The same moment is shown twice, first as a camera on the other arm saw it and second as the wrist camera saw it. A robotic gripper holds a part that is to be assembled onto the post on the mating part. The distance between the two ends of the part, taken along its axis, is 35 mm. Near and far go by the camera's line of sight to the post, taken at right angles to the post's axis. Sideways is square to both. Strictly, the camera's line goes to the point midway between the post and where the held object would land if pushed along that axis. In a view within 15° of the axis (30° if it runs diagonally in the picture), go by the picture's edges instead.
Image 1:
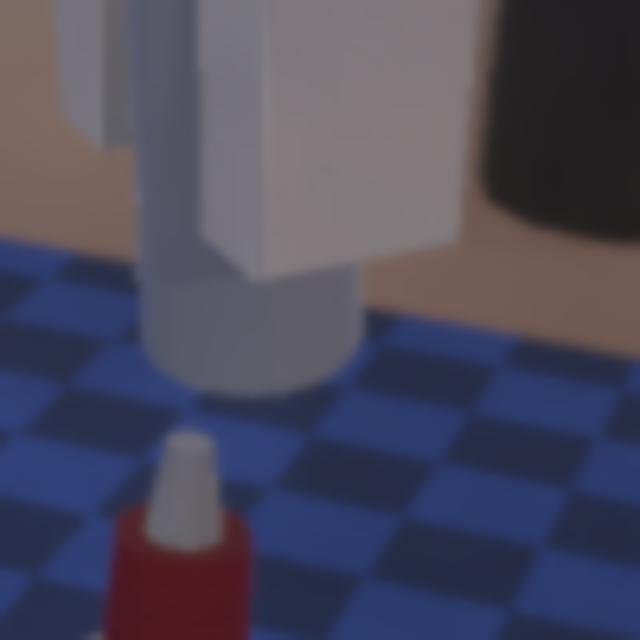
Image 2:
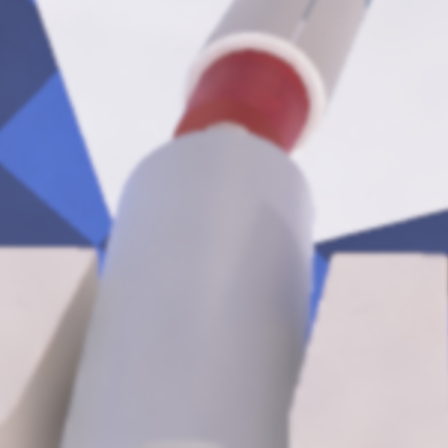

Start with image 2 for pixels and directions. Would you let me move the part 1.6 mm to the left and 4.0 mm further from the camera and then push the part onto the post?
No. Swing the part's rear end 11° to the left and 5° nearer to the camera, pivoting on its leading end. Then make that move, and guide it straight on.

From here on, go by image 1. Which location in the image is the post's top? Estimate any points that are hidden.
(189, 442)

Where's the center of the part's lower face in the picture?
(250, 335)

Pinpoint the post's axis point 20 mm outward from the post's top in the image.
(206, 199)

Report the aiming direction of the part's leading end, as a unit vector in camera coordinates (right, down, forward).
[0.05, 0.83, 0.55]

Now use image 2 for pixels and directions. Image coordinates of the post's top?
(207, 188)

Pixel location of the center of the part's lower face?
(217, 211)

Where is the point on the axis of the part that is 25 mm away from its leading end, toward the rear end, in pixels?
(187, 425)

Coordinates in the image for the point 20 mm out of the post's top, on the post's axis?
(147, 303)

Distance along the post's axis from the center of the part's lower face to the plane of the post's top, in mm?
10.0 mm

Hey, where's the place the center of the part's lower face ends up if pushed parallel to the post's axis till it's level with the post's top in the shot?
(242, 159)

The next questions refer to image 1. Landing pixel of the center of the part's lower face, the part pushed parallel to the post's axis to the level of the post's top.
(241, 455)

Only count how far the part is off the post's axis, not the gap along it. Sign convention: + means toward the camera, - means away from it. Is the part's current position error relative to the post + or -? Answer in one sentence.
The error is +.

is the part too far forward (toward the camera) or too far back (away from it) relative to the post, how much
too far forward, 1.7 mm
